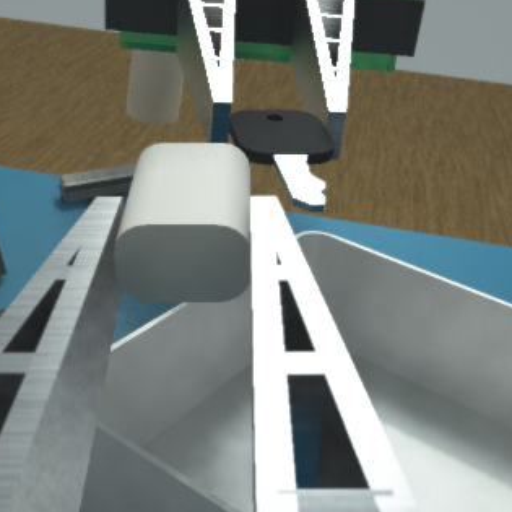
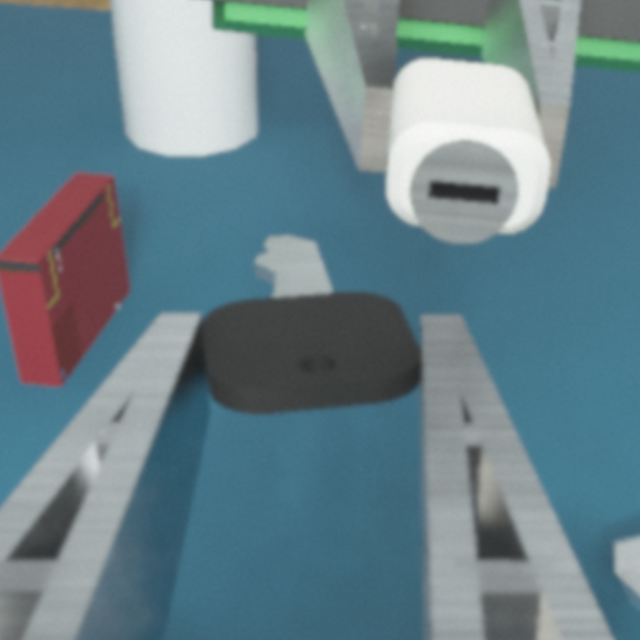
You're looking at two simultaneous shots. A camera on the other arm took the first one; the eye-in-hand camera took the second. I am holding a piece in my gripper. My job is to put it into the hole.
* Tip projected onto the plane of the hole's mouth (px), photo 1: (318, 216)
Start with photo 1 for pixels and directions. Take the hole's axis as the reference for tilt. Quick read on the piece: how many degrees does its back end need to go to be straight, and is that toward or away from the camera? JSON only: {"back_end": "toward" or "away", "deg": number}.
{"back_end": "away", "deg": 4}
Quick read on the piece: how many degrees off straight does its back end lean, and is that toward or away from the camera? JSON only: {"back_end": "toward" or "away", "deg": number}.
{"back_end": "toward", "deg": 4}
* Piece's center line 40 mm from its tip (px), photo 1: (273, 121)
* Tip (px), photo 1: (317, 208)
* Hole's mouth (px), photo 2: (464, 192)
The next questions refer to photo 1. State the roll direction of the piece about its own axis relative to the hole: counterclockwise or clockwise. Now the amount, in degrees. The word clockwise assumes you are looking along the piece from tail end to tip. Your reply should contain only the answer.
Counterclockwise, 5 deg
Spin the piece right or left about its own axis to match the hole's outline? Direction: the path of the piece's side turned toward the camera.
Left
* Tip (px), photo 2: (279, 243)
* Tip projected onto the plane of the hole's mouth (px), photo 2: (281, 233)
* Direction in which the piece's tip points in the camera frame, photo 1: [0.19, 0.58, -0.79]
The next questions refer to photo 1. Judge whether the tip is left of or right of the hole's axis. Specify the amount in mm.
Right, 23.7 mm
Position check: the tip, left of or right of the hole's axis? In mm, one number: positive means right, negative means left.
23.7
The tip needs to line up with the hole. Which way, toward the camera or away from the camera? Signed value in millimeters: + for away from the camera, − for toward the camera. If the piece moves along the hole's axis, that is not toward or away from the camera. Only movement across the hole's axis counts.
-9.2
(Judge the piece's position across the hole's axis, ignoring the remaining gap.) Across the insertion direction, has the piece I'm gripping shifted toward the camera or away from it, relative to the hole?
It has shifted away from the camera.
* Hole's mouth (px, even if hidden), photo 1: (196, 179)
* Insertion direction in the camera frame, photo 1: [0.00, 0.54, -0.84]
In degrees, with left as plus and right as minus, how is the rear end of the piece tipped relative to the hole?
+11°
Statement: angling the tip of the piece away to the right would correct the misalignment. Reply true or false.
false
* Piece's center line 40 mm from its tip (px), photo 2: (318, 379)
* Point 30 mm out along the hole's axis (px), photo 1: (203, 119)
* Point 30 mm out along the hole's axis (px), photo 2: (474, 291)
